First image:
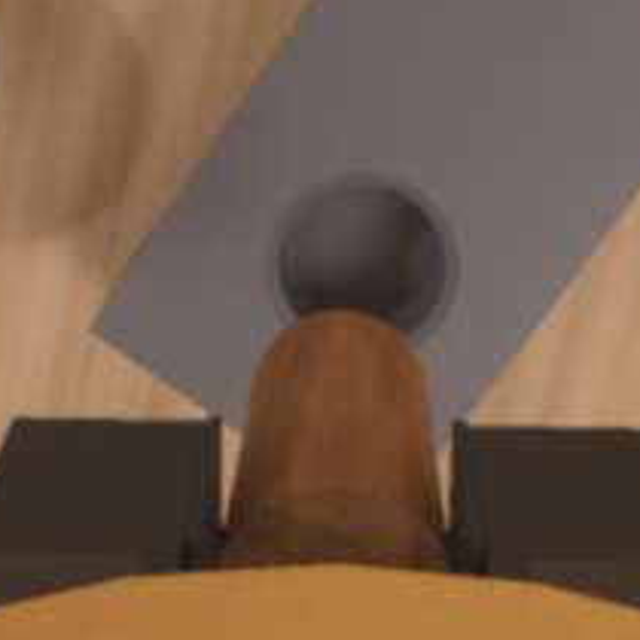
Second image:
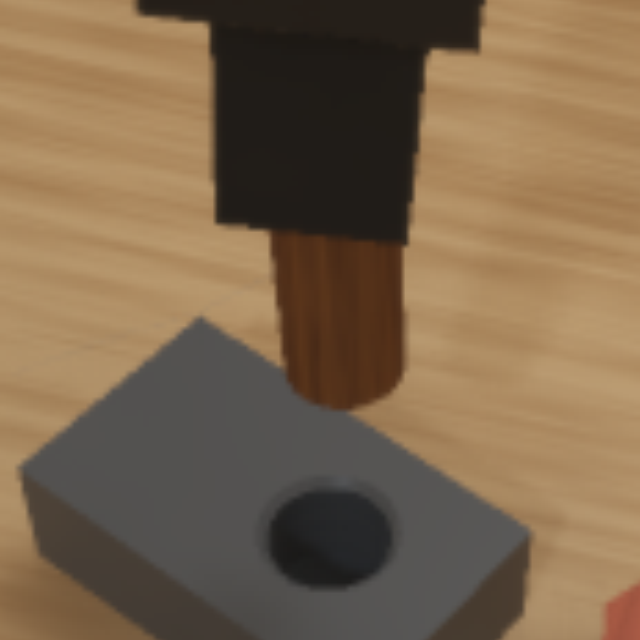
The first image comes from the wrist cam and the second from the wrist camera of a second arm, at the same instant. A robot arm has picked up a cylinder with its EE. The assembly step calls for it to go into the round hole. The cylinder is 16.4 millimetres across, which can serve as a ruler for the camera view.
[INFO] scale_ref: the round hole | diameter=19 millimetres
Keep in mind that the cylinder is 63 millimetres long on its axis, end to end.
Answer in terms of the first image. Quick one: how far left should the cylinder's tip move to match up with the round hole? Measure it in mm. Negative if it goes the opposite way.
-2.4
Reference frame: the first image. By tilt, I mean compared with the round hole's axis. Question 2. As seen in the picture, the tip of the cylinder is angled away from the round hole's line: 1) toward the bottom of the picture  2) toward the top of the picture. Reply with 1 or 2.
1
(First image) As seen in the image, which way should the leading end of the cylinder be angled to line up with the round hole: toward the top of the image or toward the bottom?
top
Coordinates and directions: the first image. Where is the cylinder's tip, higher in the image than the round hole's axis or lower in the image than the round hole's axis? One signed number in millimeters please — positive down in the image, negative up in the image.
+3.3
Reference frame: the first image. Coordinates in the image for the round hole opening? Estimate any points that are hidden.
[362, 269]
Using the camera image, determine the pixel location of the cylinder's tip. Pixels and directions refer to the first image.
[339, 396]
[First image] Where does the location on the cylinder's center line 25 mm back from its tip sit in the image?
[337, 463]
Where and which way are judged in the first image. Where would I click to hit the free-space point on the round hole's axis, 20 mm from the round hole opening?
[363, 307]
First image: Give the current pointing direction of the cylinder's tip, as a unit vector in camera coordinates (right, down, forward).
[-0.02, -0.28, 0.96]
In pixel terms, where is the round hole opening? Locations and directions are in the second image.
[329, 532]
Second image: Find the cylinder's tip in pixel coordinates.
[345, 362]
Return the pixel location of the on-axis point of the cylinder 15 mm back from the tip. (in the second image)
[339, 288]
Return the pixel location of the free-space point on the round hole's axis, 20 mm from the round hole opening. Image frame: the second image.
[325, 453]
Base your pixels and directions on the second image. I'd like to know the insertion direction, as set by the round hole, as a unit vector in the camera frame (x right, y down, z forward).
[-0.06, 0.60, 0.80]
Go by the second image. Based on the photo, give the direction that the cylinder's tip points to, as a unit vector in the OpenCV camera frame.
[-0.03, 0.60, 0.80]
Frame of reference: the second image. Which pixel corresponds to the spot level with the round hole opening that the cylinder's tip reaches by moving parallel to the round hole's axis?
[349, 546]
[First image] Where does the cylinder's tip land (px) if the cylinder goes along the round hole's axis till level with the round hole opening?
[341, 299]
